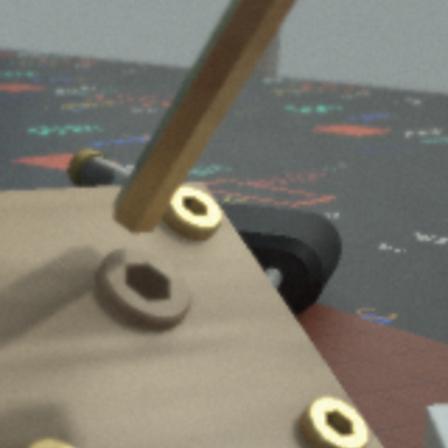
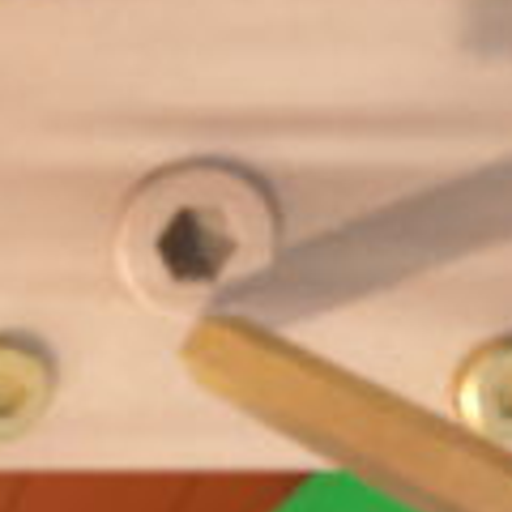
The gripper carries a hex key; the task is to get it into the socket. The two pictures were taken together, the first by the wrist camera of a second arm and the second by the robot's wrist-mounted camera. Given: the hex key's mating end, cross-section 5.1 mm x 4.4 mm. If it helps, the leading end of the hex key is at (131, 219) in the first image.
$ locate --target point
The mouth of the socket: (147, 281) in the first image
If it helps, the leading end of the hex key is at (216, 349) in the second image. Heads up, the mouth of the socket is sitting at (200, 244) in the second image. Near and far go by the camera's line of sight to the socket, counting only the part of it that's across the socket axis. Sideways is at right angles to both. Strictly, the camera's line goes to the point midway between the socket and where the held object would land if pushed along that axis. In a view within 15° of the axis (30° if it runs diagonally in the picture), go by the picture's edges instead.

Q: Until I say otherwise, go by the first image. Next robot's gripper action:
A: Move the hex key 4.7 mm to the right and 3.7 mm nearer to the camera. Then push it straight in.
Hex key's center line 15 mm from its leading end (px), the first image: (196, 111)
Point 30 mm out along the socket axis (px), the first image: (293, 55)
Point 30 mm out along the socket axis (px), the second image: (473, 369)
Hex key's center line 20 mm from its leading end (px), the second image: (390, 442)
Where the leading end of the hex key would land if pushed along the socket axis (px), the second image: (194, 337)
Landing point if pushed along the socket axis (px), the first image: (120, 238)

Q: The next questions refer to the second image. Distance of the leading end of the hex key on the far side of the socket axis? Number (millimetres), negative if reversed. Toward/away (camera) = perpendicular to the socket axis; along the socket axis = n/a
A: 2.8

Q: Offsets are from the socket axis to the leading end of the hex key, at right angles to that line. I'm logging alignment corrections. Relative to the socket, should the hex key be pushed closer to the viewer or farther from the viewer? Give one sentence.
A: It should be pushed closer to the viewer.
